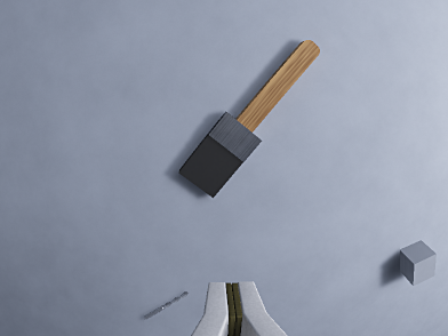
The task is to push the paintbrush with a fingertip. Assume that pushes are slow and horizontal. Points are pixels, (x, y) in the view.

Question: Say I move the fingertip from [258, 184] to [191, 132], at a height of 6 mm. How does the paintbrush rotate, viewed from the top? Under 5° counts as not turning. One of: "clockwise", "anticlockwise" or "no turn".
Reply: clockwise
